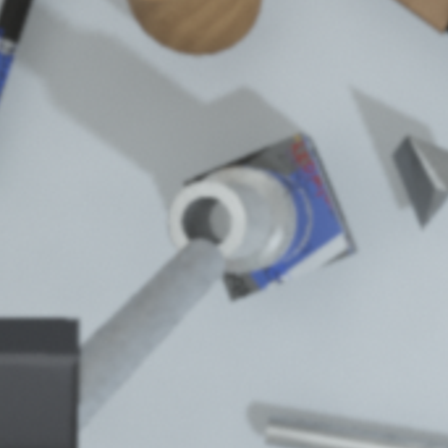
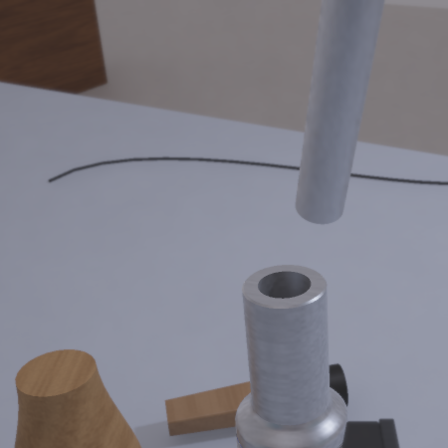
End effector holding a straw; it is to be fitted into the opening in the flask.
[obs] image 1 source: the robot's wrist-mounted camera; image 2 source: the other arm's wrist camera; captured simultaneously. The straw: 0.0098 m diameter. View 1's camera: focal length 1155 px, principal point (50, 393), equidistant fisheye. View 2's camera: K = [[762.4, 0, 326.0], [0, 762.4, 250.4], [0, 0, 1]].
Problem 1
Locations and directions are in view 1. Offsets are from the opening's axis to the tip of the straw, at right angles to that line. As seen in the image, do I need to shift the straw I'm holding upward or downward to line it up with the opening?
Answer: upward

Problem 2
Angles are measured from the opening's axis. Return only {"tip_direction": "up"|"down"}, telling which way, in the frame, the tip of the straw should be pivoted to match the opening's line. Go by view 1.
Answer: {"tip_direction": "down"}

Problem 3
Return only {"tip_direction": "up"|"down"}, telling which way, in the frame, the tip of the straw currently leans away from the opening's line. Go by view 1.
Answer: {"tip_direction": "up"}

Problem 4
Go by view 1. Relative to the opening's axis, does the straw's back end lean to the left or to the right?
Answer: Left

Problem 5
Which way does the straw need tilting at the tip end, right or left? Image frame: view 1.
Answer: Left
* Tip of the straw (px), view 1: (202, 261)
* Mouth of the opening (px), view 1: (206, 222)
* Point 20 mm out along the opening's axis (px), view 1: (185, 223)
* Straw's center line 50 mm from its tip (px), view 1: (96, 371)
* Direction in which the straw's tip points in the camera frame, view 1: [0.46, -0.46, 0.76]
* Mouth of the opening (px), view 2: (284, 284)
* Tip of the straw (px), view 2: (319, 206)
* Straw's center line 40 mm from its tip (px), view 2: (348, 29)
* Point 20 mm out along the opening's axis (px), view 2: (279, 198)
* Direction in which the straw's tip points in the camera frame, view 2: [-0.12, 0.67, 0.73]
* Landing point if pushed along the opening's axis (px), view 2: (321, 289)
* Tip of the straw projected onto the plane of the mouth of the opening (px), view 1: (221, 257)

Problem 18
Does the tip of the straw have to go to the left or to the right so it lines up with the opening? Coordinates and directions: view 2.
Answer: Left

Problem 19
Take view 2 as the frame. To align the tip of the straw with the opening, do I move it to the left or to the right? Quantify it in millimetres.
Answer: Left, 8 mm
